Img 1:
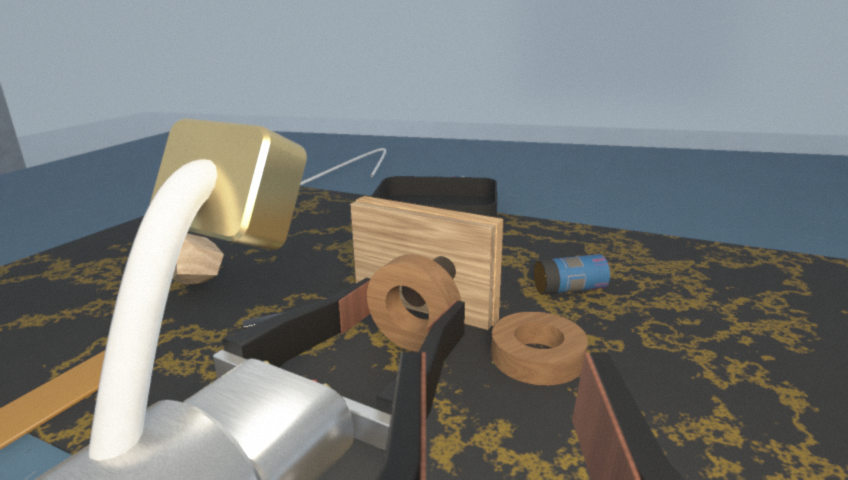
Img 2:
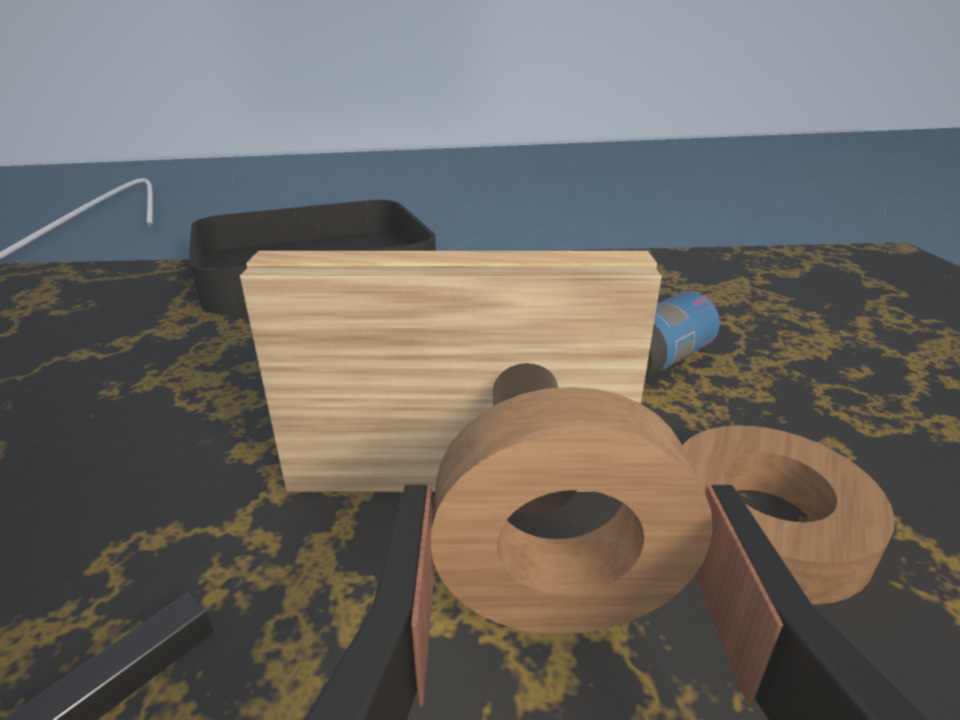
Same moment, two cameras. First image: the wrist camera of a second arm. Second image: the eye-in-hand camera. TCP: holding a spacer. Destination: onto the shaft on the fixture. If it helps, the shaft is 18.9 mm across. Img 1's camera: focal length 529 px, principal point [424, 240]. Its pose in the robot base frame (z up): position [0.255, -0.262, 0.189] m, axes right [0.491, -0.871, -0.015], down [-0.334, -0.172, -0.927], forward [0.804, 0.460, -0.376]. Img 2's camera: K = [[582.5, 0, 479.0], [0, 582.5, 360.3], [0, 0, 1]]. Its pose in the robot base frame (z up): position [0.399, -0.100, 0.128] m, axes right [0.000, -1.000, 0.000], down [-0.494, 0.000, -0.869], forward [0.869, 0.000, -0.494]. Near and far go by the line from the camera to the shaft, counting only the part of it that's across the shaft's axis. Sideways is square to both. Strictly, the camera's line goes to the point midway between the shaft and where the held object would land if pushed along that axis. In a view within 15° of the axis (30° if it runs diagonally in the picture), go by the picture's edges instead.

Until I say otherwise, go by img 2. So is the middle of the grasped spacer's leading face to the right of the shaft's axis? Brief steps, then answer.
Leading end at [560, 492], shaft at [537, 482]
Gap along the axis ≈ 2.1 mm
Pushed straight on, it lands at [559, 485]
Its miss has a component of 21.9 px to the right
Scale that way ≈ 4.42 px/mm
Offset = 21.9 / 4.42 = 5.0 mm
So: yes
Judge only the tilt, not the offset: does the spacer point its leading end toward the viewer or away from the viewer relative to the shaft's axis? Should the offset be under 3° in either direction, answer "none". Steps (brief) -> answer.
Leading end at [560, 492]
10 mm back along its center line: [566, 525]
If it were straight, that would be at [566, 525]
The difference has a component of 0.1 px away from the viewer
At about 3.46 px/mm, that's 0.1 / 3.46 = 0.0 mm
Its tail end leans asin(0.0 / 10) = 0° that way
So: none
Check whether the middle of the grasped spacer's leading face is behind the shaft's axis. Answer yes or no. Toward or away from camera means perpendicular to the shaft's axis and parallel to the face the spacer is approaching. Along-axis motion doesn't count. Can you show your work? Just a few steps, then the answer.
Img 2: leading end at [560, 492], shaft at [537, 482]
Img 1: leading end at [420, 297], shaft at [414, 292]
Let g be the gap along the axis, d the offset away from img 2's camera, and s the offset to the right in img 2
s ≈ 5.0 mm
In img 2 it looks 2.6 mm out along the axis: 0.67 g + 0.75 d - 0.02 s = 2.6
In img 1 it looks 4.3 mm across the axis (down is positive): 0.81 d + 0.58 s = 4.3
Solving: g = 2.1 mm, d = 1.7 mm
So: yes
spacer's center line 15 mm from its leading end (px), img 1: [407, 308]
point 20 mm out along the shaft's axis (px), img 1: [397, 307]
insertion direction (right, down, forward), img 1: [0.49, -0.33, 0.80]
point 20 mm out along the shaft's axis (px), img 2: [545, 551]
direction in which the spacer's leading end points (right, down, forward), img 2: [0.00, -0.50, 0.87]
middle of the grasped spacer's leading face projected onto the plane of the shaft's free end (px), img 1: [421, 296]
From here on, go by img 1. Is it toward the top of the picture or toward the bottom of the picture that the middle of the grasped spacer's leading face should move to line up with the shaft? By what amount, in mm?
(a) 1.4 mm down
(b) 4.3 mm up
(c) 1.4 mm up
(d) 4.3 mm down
b
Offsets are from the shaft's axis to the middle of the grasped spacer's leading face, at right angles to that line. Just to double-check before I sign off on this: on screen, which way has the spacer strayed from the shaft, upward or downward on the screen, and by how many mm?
Downward, 4.3 mm
